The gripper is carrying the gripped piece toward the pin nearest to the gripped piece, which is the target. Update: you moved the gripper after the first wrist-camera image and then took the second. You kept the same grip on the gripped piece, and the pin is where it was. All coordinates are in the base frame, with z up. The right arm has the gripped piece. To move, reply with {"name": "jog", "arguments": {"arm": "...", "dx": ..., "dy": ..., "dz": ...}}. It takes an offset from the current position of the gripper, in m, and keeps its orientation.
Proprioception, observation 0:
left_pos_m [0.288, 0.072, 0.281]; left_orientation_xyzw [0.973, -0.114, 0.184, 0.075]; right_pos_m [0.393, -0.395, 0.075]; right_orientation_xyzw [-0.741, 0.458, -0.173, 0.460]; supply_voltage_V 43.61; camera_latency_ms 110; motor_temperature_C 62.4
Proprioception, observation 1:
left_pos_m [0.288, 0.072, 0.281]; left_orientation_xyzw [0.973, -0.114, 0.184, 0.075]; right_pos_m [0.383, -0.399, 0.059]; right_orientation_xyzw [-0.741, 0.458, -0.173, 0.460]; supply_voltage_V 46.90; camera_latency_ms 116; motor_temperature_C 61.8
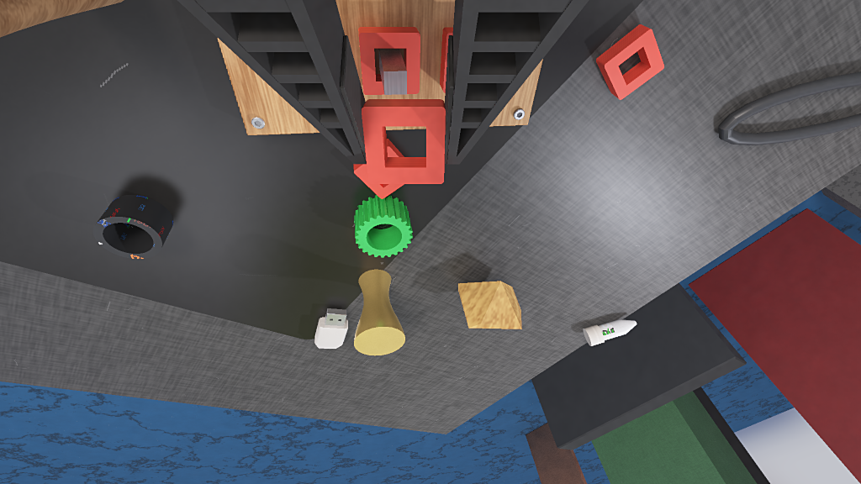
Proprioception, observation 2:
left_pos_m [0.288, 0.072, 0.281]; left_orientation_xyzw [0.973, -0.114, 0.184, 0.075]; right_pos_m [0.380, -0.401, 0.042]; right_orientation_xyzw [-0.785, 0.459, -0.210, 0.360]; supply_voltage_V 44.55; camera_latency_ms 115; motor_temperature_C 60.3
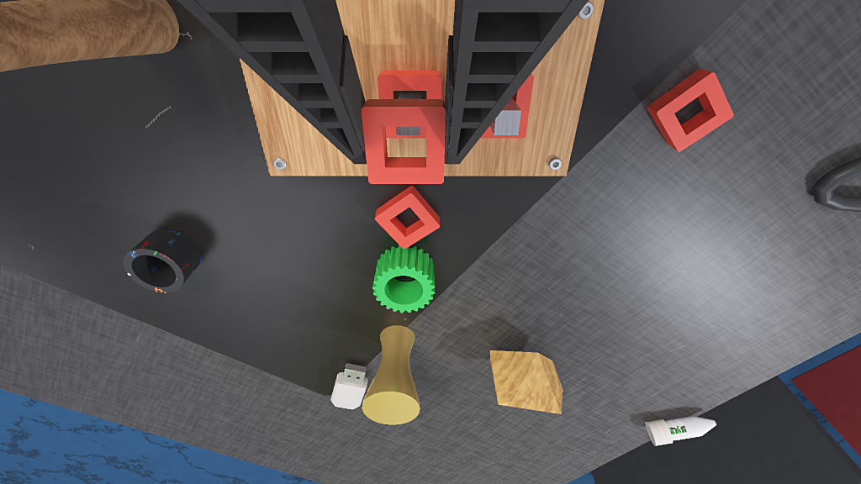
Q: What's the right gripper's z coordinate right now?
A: 0.042
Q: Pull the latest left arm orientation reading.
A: [0.973, -0.114, 0.184, 0.075]
